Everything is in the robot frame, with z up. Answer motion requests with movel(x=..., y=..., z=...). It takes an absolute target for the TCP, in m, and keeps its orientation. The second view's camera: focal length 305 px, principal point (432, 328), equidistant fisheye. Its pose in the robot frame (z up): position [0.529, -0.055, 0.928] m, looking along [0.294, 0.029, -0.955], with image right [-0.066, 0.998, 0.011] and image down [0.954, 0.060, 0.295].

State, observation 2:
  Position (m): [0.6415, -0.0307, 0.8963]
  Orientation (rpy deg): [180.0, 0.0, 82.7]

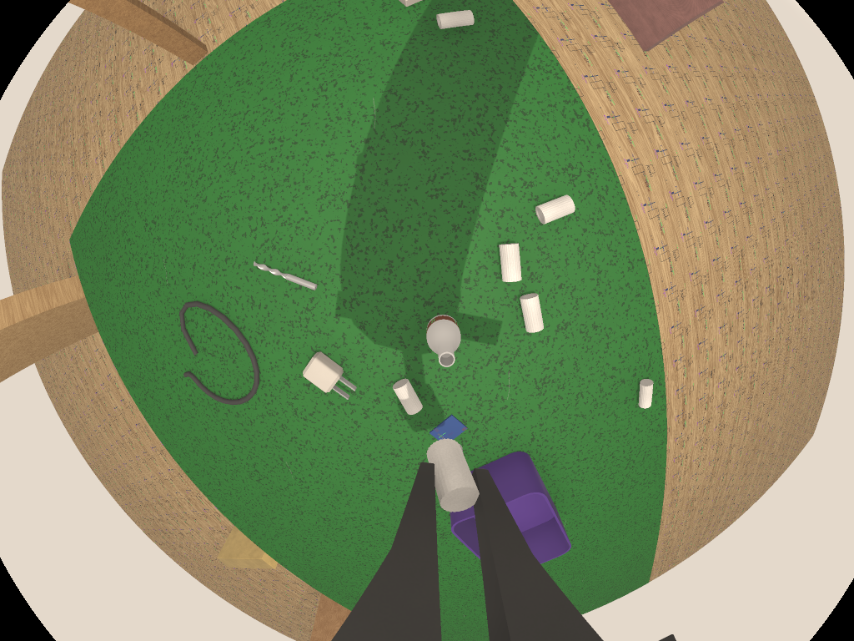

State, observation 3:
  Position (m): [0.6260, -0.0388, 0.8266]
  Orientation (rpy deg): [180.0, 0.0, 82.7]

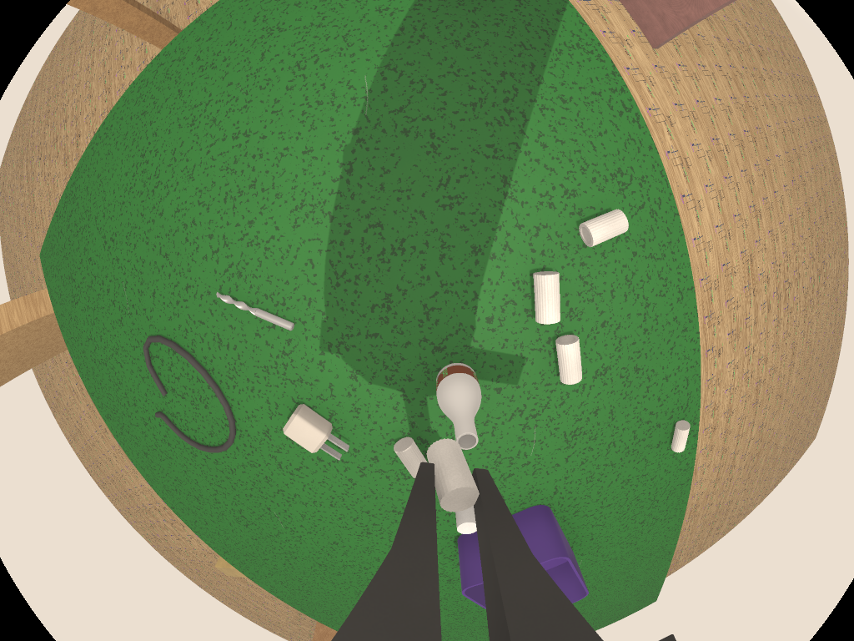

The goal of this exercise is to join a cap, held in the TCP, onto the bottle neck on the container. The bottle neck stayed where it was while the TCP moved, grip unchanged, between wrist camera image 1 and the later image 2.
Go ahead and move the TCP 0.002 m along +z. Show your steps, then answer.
Now at [0.6260, -0.0388, 0.8266]
Move by [0.0000, 0.0000, 0.0020]
x: 0.6260 + 0.0000 = 0.6260
y: -0.0388 + 0.0000 = -0.0388
z: 0.8266 + 0.0020 = 0.8286
Final answer: movel(x=0.6260, y=-0.0388, z=0.8286)

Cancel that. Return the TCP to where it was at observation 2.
movel(x=0.6415, y=-0.0307, z=0.8963)
